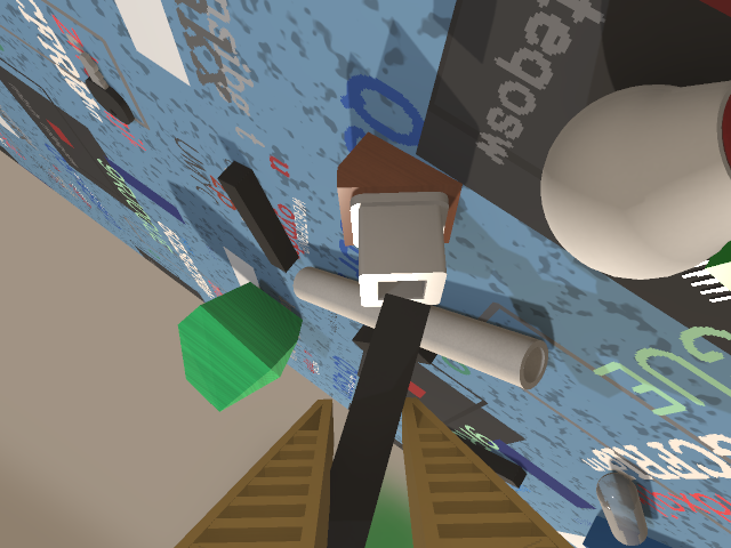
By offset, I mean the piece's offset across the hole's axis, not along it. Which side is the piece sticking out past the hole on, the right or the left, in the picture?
right
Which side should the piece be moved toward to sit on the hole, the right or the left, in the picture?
left
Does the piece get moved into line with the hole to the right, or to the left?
left
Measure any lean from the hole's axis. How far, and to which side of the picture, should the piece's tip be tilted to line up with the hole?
18° to the left
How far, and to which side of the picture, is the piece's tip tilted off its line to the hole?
18° to the right
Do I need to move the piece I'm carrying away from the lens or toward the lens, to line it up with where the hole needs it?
I need to move it away from the lens.
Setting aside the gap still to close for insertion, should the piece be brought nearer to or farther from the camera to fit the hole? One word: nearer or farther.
farther
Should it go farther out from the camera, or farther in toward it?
Farther out from the camera, 14.6 mm.
